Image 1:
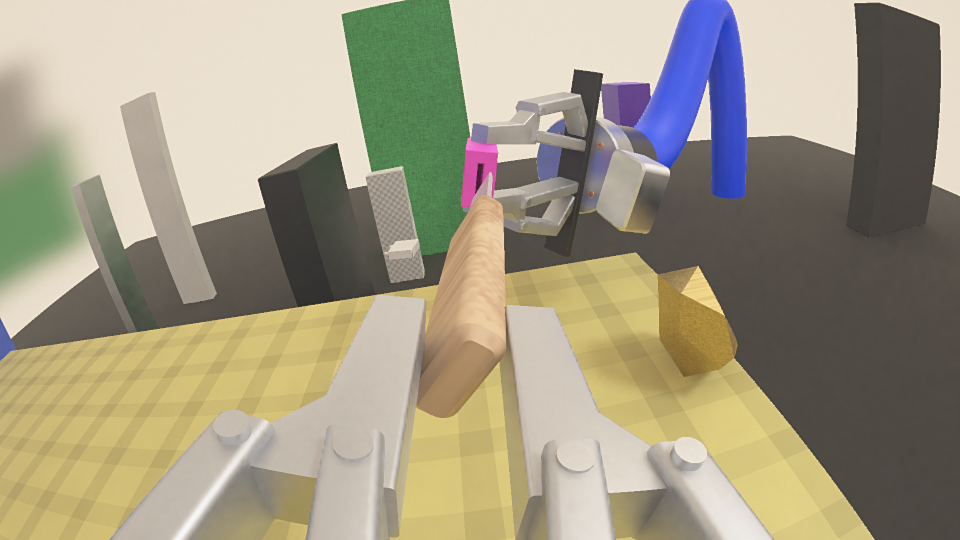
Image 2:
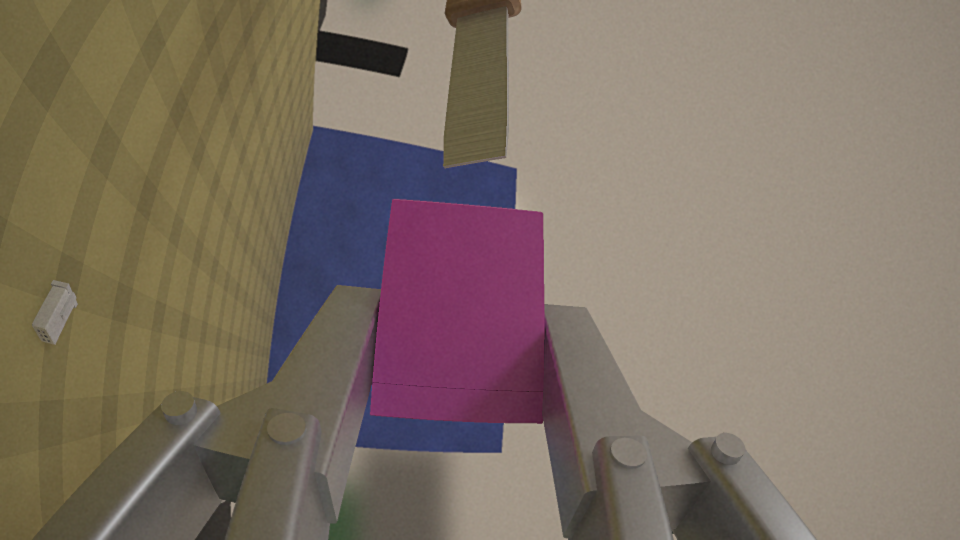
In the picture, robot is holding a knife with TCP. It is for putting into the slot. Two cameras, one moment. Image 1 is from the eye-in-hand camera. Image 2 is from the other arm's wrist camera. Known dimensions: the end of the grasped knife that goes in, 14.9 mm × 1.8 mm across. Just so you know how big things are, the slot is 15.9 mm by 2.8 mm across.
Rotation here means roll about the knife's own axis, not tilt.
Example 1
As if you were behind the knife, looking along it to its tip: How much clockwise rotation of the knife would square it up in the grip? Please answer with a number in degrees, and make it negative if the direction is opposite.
-26
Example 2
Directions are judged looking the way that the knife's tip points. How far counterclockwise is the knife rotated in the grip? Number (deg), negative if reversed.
-26
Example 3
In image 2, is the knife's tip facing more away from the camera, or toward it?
Toward
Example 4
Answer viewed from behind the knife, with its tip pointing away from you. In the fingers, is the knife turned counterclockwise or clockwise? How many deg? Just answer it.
Clockwise, 26°
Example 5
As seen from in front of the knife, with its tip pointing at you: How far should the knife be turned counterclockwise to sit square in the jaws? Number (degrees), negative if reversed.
-26
